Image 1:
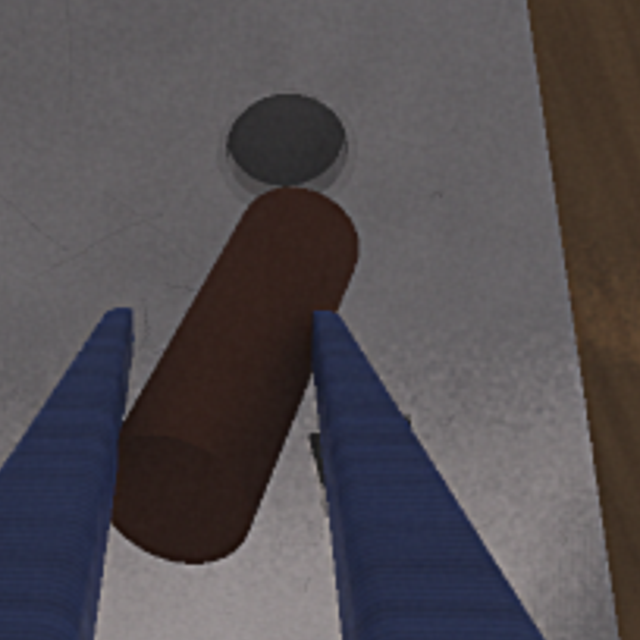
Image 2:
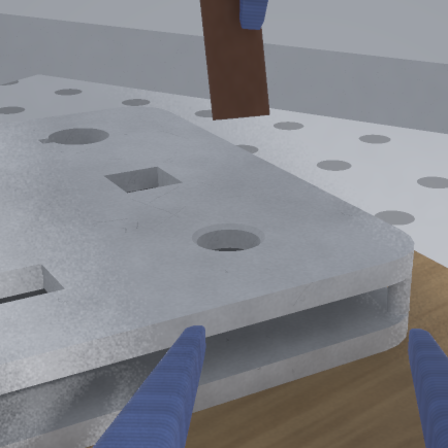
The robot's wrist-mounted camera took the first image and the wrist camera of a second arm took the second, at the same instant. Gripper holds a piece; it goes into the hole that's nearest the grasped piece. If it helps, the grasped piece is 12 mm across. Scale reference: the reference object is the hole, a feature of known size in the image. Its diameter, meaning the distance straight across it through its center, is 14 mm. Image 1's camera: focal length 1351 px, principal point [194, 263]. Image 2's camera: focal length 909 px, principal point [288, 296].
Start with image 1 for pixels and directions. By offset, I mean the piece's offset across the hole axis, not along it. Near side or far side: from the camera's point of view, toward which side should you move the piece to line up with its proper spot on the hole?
Far side
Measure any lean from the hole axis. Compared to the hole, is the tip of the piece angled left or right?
Right.
